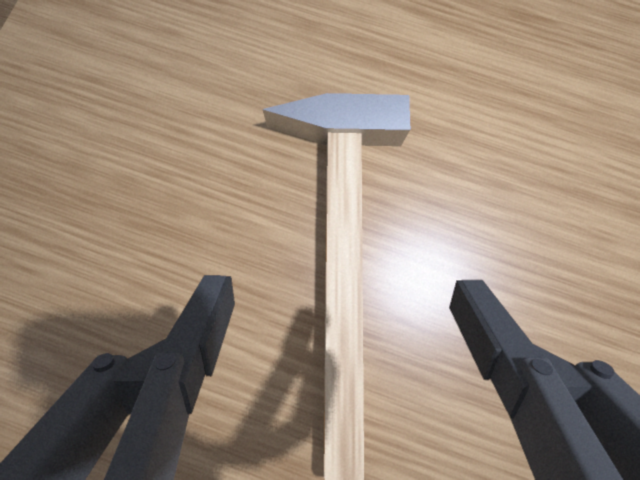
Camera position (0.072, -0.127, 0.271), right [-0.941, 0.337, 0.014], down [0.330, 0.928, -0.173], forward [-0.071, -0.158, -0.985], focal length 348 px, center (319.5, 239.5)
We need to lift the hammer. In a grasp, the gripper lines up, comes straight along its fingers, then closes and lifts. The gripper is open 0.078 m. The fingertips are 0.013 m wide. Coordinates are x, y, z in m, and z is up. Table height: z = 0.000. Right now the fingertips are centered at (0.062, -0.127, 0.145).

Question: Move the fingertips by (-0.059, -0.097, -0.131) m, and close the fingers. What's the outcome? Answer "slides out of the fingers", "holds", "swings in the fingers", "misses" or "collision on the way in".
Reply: holds

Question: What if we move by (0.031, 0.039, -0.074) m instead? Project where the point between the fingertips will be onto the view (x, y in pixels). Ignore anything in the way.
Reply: (304, 383)

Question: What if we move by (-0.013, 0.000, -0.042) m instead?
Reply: (362, 284)

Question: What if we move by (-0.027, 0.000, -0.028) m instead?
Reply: (394, 273)

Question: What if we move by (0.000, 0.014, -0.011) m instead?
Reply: (353, 326)

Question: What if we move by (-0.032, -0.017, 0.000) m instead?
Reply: (408, 218)

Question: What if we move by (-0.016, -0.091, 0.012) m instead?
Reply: (300, 39)

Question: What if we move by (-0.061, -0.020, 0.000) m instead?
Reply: (474, 186)

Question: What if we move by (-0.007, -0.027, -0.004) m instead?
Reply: (333, 217)
